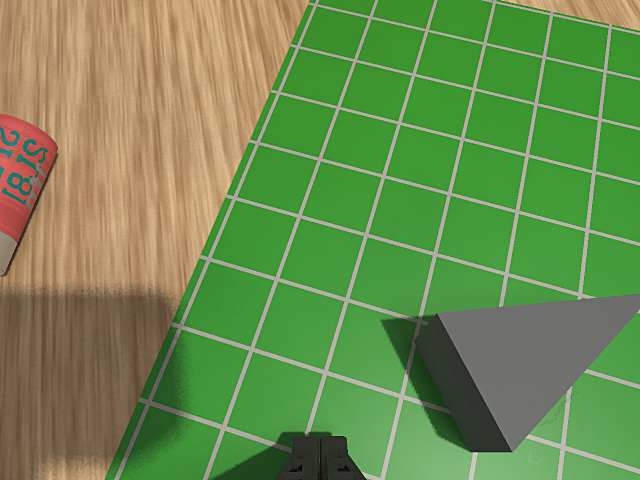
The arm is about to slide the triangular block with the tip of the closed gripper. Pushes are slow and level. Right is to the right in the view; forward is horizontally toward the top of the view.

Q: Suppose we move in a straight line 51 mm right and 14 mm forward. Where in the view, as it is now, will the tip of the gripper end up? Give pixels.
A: [490, 402]

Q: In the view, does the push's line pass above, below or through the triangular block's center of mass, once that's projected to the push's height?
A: Below it

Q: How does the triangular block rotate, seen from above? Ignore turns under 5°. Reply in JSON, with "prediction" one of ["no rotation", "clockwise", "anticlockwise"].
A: {"prediction": "anticlockwise"}

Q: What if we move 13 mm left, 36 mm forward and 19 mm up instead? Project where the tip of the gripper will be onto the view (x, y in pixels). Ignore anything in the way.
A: [273, 316]

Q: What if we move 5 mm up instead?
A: [319, 453]

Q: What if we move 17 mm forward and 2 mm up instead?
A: [319, 390]
